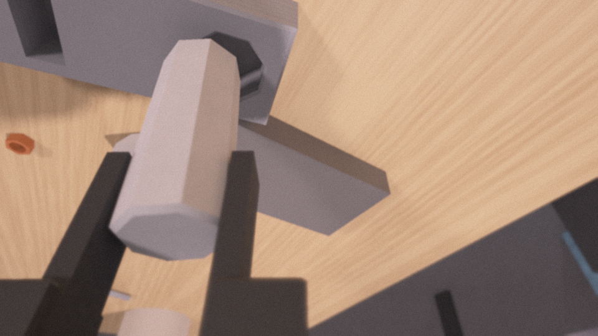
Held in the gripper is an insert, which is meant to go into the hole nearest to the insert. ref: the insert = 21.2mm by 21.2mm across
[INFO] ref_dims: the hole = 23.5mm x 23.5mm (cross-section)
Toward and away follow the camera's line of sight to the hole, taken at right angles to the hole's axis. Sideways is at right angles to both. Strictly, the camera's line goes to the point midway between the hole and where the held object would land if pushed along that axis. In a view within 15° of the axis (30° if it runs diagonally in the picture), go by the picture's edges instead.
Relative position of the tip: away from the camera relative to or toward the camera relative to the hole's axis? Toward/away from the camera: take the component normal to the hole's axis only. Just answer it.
Toward
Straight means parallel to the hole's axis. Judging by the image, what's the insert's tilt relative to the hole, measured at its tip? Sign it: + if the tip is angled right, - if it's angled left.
-4°
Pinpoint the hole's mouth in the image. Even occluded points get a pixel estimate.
(226, 70)
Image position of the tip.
(203, 69)
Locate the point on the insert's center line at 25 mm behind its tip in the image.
(193, 125)
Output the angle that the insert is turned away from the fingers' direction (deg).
4
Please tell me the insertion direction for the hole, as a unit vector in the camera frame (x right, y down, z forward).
[0.00, -0.76, 0.65]
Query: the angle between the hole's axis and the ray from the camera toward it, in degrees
35
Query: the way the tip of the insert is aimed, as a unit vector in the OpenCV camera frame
[-0.08, -0.77, 0.64]
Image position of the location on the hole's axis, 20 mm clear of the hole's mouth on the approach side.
(216, 109)
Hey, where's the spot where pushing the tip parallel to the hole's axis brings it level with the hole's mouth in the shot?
(207, 59)
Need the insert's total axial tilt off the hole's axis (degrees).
4
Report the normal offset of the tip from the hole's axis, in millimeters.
7
